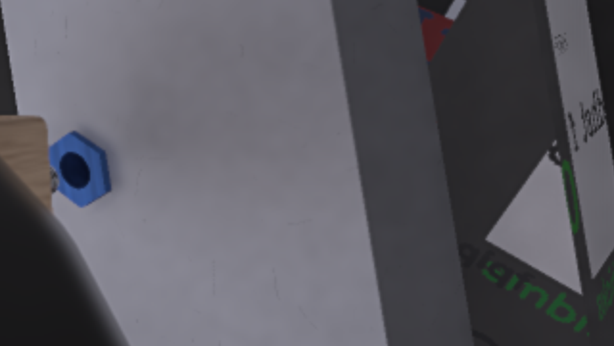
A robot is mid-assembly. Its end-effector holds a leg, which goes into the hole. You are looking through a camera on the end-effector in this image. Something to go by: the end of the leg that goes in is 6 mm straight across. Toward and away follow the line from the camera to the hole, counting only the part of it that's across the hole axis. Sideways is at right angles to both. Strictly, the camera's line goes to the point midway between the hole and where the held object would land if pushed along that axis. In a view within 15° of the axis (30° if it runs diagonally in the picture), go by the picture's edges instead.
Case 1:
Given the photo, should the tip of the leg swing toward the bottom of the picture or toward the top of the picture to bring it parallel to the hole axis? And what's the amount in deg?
7° up
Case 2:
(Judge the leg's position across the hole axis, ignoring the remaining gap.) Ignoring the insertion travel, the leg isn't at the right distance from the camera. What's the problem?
It's too close to the camera.
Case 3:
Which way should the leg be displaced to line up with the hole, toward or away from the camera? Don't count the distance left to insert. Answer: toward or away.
away
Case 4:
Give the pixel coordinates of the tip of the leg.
[47, 179]
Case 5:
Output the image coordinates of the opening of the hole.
[74, 170]
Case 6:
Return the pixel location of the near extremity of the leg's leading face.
[58, 174]
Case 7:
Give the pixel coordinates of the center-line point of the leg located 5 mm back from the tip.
[30, 182]
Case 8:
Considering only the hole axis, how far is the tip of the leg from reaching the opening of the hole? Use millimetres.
9.4 mm
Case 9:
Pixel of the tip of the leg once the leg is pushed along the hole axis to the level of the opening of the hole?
[78, 167]
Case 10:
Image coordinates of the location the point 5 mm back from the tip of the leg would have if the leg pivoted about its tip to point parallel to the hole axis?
[29, 185]
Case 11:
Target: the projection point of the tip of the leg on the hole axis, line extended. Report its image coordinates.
[43, 182]
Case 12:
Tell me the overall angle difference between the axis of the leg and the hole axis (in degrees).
9
